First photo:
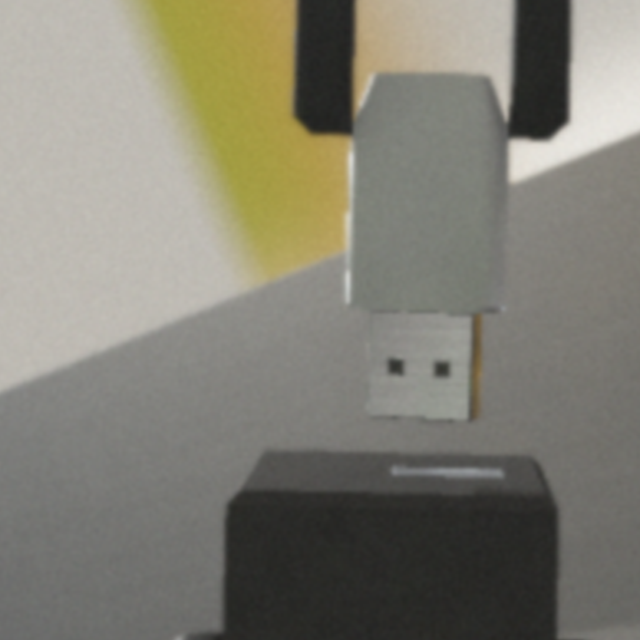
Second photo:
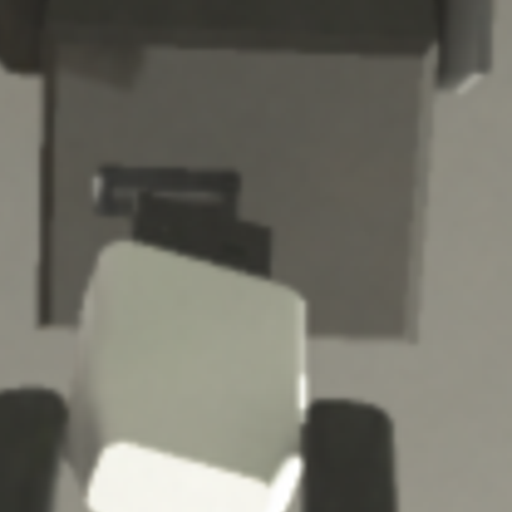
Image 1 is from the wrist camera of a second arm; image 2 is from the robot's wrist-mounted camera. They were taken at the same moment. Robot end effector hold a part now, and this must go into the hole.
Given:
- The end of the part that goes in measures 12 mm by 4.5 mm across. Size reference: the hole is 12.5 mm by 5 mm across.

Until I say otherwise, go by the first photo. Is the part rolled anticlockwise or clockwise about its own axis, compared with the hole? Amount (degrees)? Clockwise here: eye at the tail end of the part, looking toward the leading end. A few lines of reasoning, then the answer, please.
Across its leading end, its midline runs from (372, 414) to (475, 420)
Matched to the hole, that would run from (369, 416) to (477, 419)
So it's rolled about 16° clockwise
Answer: Clockwise, 16°
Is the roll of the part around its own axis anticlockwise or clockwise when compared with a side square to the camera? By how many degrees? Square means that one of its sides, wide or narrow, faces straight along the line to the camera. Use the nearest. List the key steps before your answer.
Across its leading end, its midline runs from (372, 414) to (475, 420)
Square to the camera, that would run from (369, 416) to (477, 419)
So it's rolled about 16° clockwise
Answer: Clockwise, 16°
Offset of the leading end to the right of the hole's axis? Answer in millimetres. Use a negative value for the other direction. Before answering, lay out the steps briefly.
Leading end at (423, 417), hole at (447, 472)
Gap along the axis ≈ 6.0 mm
Pushed straight in, it lands at (421, 471)
Its miss has a component of 25.8 px to the left
Scale that way ≈ 8.98 px/mm
Offset = 25.8 / 8.98 = 2.9 mm
Answer: -2.9
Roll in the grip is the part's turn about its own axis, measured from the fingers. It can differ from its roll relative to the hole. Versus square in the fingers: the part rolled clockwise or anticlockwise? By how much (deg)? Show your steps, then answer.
Across its leading end, its midline runs from (372, 414) to (475, 420)
Square in the fingers, that would run from (369, 416) to (477, 419)
So it's rolled about 16° clockwise
Answer: Clockwise, 16°
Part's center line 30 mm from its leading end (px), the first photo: (430, 148)
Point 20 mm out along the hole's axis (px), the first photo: (452, 292)
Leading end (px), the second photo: (198, 230)
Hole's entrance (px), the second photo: (168, 193)
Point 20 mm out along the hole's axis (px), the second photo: (157, 313)
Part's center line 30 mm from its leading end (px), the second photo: (184, 432)
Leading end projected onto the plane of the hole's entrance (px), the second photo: (201, 196)
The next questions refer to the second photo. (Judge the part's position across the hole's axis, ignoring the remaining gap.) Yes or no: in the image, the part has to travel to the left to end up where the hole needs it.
Yes
